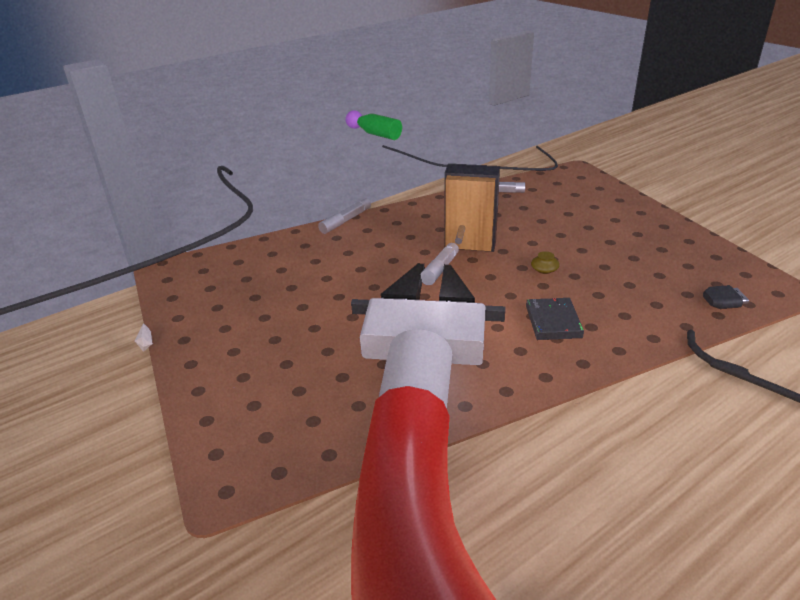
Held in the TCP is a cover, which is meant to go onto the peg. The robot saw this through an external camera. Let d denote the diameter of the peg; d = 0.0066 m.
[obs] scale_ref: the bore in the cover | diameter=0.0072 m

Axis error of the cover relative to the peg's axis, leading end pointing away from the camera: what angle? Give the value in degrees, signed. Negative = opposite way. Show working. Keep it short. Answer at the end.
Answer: Leading end at (452, 248)
50 mm back along its center line: (435, 268)
If it were straight, that would be at (444, 278)
The difference has a component of 6.5 px toward the camera
At about 1.0 px/mm, that's 6.5 / 1.0 = 6.5 mm
Its tail end leans asin(6.5 / 50) = 7° that way, so its leading end points away from the camera
Answer: 7

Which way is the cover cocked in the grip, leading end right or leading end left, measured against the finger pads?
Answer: Right

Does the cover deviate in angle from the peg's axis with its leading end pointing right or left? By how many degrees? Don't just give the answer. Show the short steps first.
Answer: Leading end at (452, 248)
50 mm back along its center line: (435, 268)
If it were straight, that would be at (444, 278)
The difference has a component of 11.0 px left
At about 1.2 px/mm, that's 11.0 / 1.2 = 9.2 mm
Its tail end leans asin(9.2 / 50) = 11° that way, so its leading end points right
Answer: Right, 11 degrees

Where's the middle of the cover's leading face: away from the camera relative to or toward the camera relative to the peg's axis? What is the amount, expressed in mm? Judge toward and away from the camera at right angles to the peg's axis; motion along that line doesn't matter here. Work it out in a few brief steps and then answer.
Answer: Leading end at (452, 248), peg at (458, 241)
Gap along the axis ≈ 13.2 mm
Pushed straight on, it lands at (454, 241)
Its miss has a component of 1.2 px away from the camera
Scale that way ≈ 0.95 px/mm
Offset = 1.2 / 0.95 = 1.3 mm
Answer: Away, 1.3 mm

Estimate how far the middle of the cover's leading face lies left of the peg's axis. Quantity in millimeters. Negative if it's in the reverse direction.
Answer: 3.3

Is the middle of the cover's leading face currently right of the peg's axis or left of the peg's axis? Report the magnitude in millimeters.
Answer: Left, 3.3 mm

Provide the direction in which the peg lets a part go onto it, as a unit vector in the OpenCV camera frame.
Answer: [0.21, -0.57, 0.80]

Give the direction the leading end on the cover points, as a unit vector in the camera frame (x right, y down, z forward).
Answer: [0.36, -0.40, 0.84]

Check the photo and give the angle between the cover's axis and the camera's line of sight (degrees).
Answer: 26 degrees
